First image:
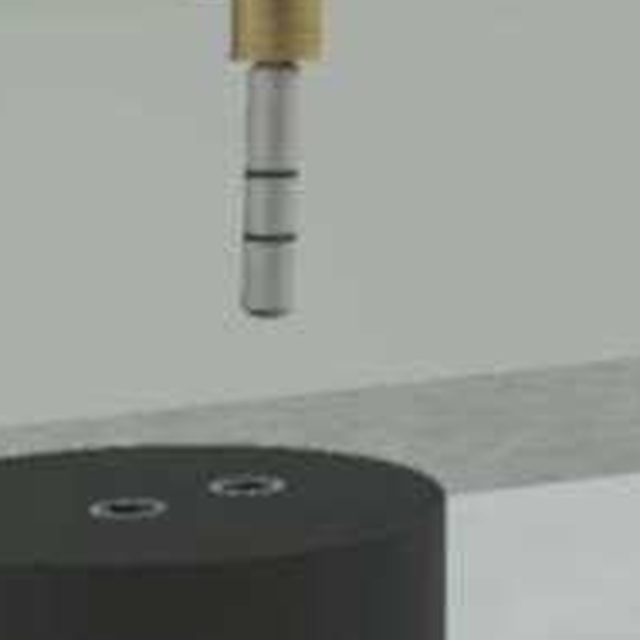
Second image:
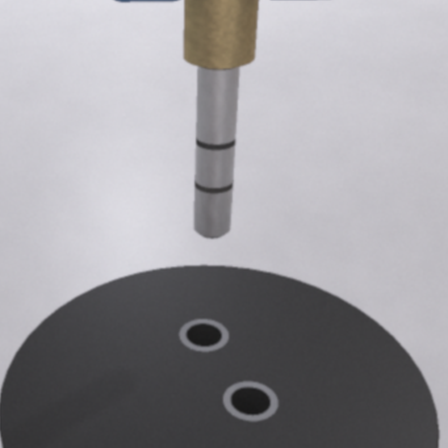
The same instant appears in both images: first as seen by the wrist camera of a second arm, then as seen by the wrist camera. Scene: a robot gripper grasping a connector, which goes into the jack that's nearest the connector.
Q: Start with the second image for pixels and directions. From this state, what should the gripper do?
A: Tilt the connector's top 3° towards the camera, pivoting on its tip. Shift the connector 3 mm towards the camera. Then slide it straight in.
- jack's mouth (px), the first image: [246, 486]
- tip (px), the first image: [267, 315]
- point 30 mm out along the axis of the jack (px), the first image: [241, 241]
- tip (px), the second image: [211, 232]
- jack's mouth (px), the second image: [204, 335]
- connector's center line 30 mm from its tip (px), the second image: [219, 57]
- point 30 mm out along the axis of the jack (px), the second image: [210, 194]
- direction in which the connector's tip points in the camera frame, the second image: [0.02, 0.82, 0.57]
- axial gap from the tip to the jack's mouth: 21 mm
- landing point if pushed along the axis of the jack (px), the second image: [207, 325]
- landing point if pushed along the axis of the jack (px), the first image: [270, 485]
